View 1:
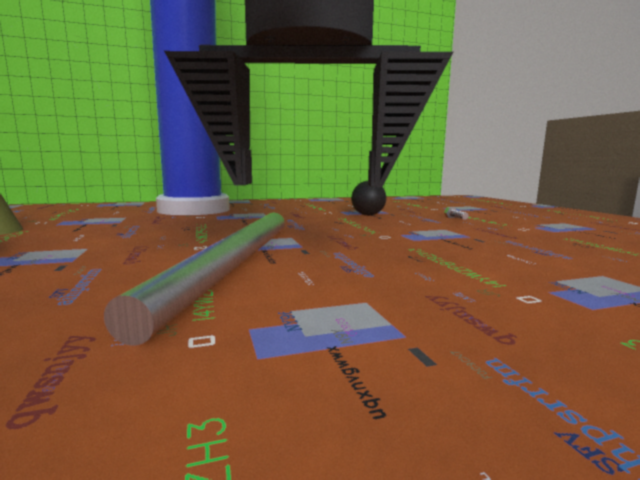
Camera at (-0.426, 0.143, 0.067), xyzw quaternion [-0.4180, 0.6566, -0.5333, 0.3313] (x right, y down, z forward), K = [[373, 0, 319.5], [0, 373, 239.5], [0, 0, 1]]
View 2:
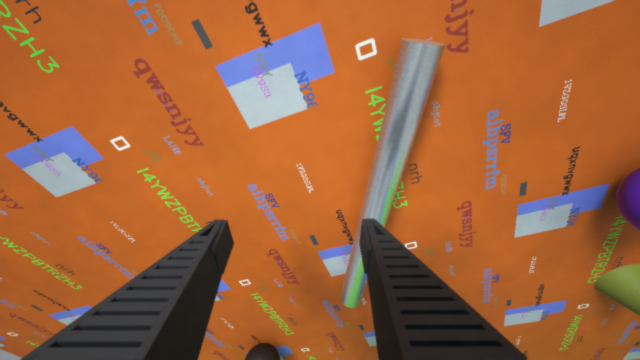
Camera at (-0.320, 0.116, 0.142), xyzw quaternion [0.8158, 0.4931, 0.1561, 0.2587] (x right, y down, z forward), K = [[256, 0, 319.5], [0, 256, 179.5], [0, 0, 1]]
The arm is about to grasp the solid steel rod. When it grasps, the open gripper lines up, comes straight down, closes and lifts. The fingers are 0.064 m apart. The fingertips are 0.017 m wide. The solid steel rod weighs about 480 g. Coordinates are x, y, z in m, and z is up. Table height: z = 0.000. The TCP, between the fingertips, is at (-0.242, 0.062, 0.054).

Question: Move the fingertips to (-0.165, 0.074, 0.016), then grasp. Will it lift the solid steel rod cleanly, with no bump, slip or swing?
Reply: No.

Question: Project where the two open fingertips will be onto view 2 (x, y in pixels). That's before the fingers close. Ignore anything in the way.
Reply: (324, 253) and (409, 252)

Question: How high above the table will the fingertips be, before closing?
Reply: 0.016 m
